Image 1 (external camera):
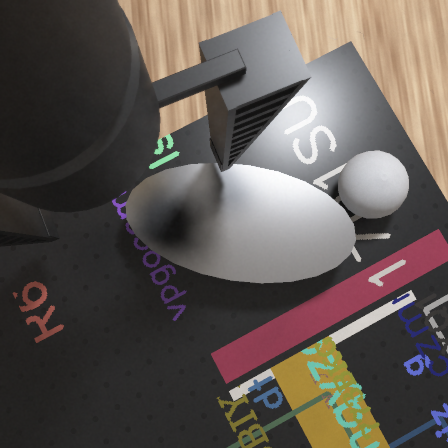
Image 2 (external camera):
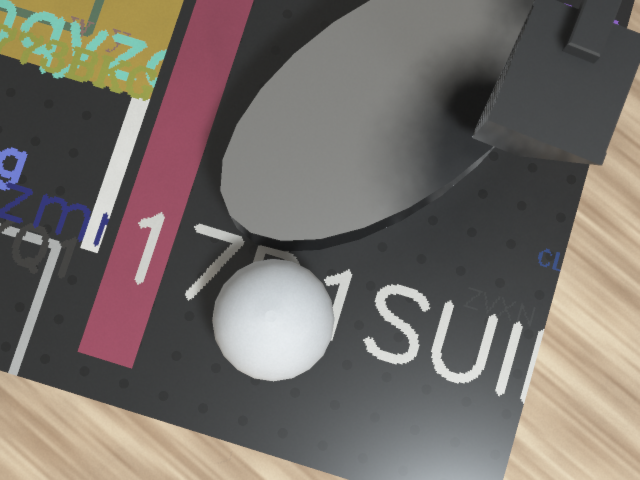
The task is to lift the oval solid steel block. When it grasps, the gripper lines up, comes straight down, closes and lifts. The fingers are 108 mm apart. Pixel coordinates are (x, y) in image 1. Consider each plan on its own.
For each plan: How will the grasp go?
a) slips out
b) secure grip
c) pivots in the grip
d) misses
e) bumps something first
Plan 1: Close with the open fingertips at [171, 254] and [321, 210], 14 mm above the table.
e
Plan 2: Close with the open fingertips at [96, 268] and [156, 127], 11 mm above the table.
a
